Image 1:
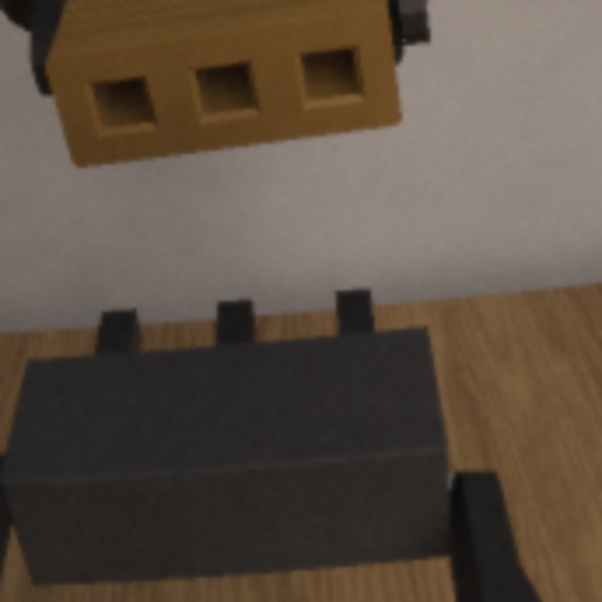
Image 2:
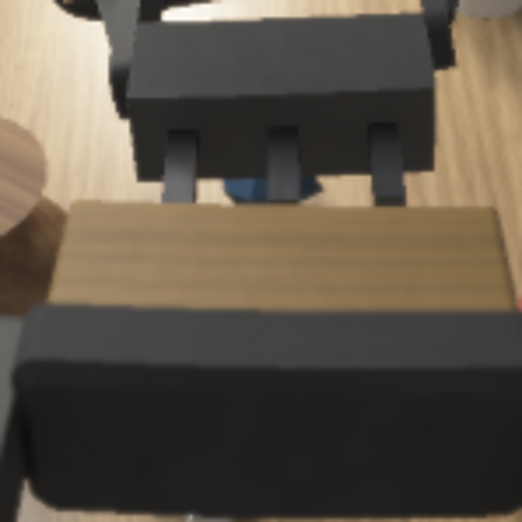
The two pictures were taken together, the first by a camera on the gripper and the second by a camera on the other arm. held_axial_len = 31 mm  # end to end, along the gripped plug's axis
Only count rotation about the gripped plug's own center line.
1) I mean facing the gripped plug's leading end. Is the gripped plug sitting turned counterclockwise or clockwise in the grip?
clockwise
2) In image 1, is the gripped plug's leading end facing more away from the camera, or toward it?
away
